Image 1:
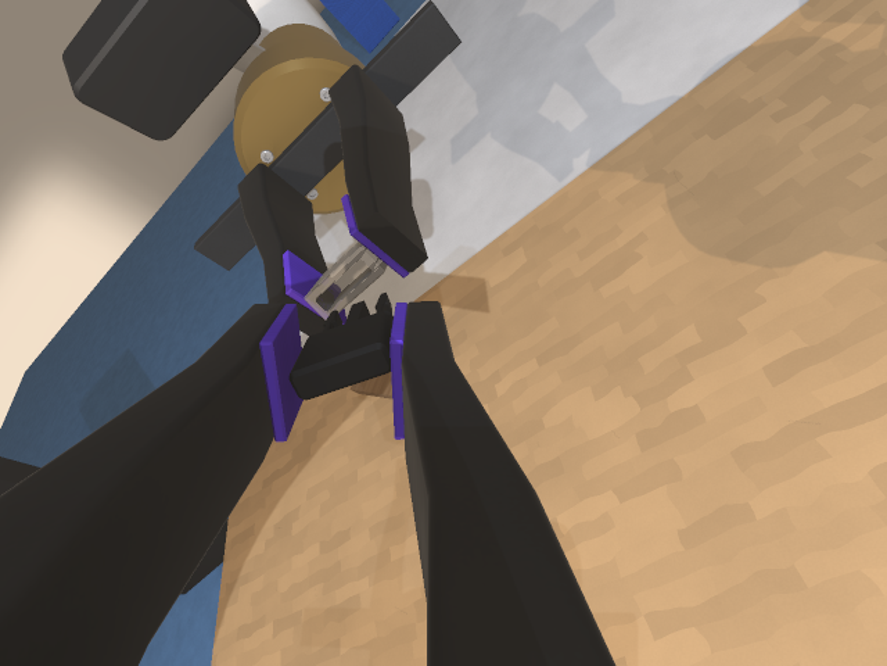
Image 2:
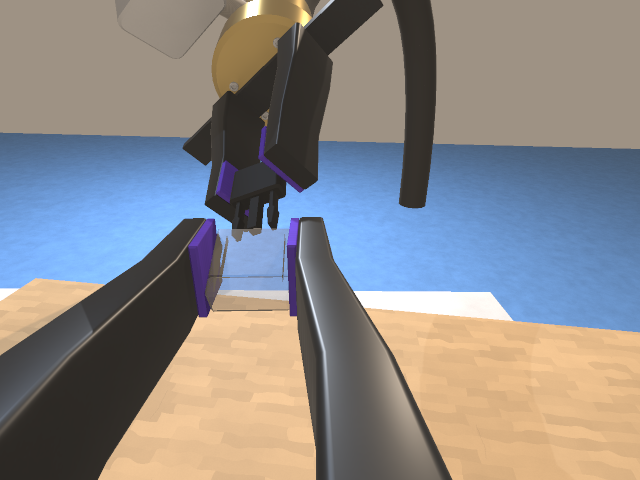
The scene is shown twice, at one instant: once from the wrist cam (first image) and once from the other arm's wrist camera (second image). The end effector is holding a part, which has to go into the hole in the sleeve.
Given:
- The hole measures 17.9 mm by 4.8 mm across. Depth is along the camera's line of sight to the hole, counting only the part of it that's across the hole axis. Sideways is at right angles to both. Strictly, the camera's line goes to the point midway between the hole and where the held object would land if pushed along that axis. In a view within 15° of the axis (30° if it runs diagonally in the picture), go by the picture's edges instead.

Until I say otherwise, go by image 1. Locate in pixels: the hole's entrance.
[343, 286]
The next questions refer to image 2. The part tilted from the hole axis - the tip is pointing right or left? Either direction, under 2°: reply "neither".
neither
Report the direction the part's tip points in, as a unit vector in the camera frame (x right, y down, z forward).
[0.04, 0.72, -0.69]
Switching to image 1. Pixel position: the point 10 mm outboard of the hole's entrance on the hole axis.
[335, 298]
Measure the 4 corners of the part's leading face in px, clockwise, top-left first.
[330, 311], [386, 292], [392, 305], [337, 325]
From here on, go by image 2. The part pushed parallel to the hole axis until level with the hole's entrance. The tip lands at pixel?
[251, 251]
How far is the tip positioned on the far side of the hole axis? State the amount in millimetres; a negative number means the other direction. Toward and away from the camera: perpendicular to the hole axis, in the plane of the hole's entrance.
+6.9
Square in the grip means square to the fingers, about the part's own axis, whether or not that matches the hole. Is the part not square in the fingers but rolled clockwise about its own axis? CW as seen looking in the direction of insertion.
no
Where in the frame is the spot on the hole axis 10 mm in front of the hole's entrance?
[259, 215]
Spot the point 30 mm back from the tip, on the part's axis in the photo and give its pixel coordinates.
[259, 177]
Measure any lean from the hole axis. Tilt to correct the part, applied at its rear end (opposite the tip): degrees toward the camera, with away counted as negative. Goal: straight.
3°
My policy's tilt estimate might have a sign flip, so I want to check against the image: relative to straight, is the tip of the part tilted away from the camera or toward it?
The tip is tilted toward the camera.
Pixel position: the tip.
[254, 231]
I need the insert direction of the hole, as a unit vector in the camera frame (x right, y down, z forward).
[0.01, 0.75, -0.66]
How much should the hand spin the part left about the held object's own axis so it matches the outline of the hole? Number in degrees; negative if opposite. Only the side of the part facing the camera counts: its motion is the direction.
-21
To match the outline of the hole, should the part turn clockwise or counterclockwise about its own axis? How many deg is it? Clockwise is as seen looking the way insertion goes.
counterclockwise, 21°
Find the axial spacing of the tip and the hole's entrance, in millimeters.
8.5 mm
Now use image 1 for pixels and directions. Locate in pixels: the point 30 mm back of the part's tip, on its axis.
[344, 361]
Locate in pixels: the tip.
[361, 308]
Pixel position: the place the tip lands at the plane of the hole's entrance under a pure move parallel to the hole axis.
[366, 297]
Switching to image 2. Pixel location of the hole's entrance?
[256, 237]
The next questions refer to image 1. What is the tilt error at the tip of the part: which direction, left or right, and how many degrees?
Left, 3°
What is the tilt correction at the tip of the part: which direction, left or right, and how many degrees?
Right, 3°
